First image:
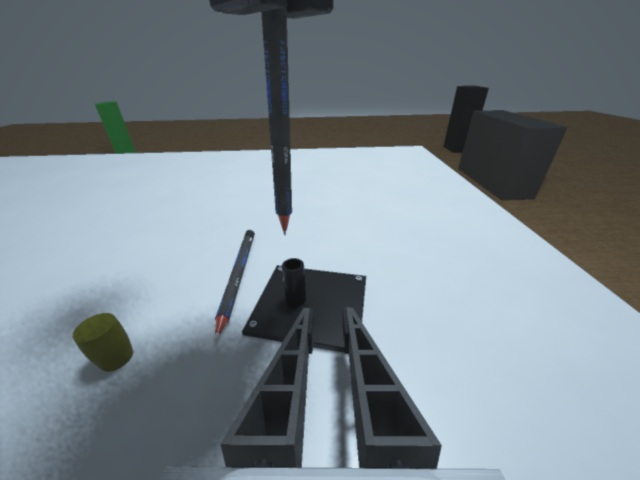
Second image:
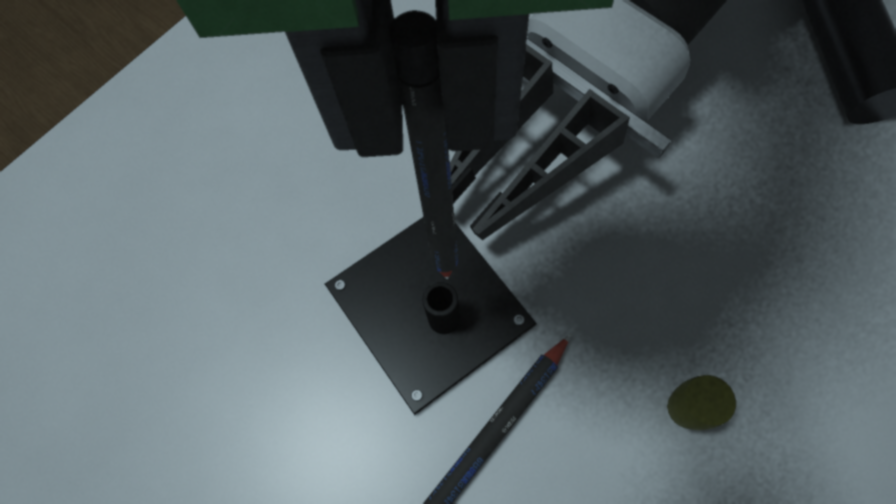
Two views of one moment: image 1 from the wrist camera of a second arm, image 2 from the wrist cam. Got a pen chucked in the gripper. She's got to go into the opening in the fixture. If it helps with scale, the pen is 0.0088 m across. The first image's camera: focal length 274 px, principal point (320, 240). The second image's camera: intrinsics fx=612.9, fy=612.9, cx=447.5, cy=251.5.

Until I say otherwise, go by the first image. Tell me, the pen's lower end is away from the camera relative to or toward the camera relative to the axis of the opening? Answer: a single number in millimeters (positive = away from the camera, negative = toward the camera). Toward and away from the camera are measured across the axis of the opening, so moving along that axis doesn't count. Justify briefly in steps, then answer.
The first image: lower end at (285, 235), opening at (292, 264)
The second image: lower end at (447, 277), opening at (439, 298)
Let g be the gap along the axis, d the offset away from the first image's camera, and s the offset to the right in the first image
s ≈ -2.9 mm
In the first image it looks 16.5 mm out along the axis: 0.78 g + 0.62 d + 0.01 s = 16.5
In the second image it looks 6.6 mm out along the axis: 0.29 g - 0.67 d + 0.69 s = 6.6
Solving: g = 23.4 mm, d = -2.7 mm
Final answer: -2.7
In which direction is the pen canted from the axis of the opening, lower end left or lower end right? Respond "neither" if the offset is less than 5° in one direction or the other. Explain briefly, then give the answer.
Lower end at (285, 235)
50 mm back along its center line: (280, 144)
If it were straight, that would be at (275, 142)
The difference has a component of 4.7 px right
At about 2.23 px/mm, that's 4.7 / 2.23 = 2.1 mm
Its tail end leans asin(2.1 / 50) = 2° that way, so its lower end points left
Final answer: neither
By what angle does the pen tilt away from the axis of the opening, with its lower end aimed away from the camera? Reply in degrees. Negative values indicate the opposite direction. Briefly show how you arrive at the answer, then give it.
If it were straight, the pen would be seen about 58° from end-on
It's seen about 54° from end-on
Its tail end leans 58 - 54 = 4° toward the camera, so its lower end points away from the camera
Final answer: 4
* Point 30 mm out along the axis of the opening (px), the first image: (289, 221)
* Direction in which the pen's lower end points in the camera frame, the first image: [-0.04, 0.80, 0.60]
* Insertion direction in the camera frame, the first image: [0.02, 0.83, 0.55]
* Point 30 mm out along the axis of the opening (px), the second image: (434, 273)
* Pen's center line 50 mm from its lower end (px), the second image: (437, 208)
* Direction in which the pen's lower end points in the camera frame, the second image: [0.05, 0.42, 0.91]
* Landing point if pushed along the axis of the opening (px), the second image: (450, 296)
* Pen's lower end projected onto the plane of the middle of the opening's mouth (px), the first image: (288, 267)
